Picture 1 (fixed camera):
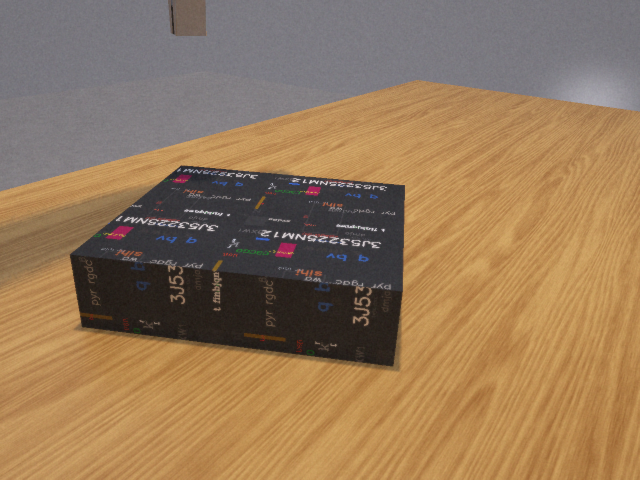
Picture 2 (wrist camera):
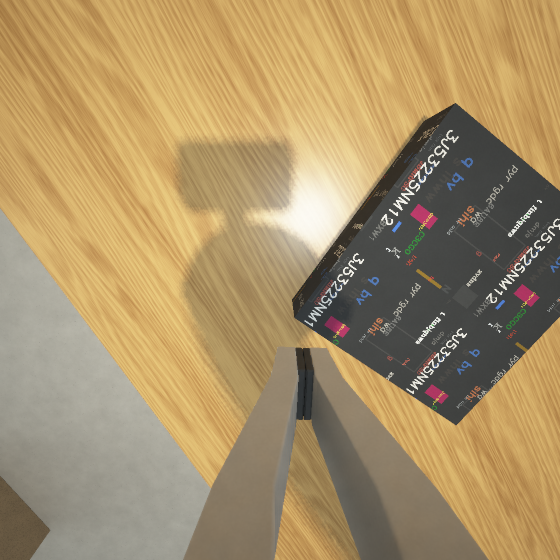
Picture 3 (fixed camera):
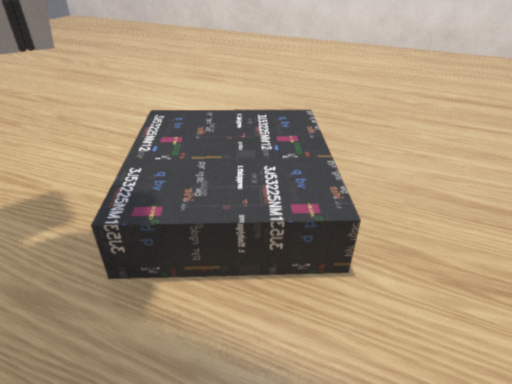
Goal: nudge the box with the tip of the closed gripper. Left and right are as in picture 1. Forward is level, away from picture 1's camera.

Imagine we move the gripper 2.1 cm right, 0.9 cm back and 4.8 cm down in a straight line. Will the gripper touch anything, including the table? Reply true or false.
false
